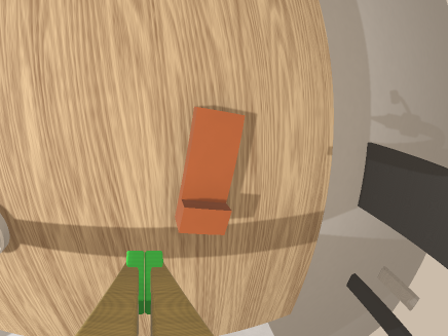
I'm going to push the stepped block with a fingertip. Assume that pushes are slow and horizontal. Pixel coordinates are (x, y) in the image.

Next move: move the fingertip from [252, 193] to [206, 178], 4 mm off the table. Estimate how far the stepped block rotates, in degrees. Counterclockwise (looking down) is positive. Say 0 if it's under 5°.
0
